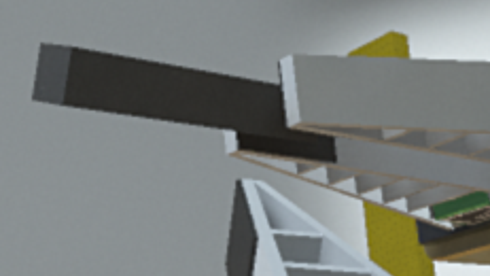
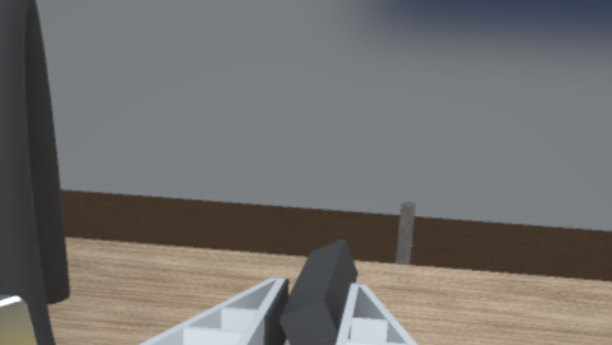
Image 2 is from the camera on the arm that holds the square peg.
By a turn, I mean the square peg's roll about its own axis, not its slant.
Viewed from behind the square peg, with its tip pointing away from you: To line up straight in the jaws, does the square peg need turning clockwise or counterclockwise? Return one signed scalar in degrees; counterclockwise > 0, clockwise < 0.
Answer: -25

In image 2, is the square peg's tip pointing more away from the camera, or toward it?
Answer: away

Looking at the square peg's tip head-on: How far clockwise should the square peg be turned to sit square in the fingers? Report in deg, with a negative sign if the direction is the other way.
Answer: -25
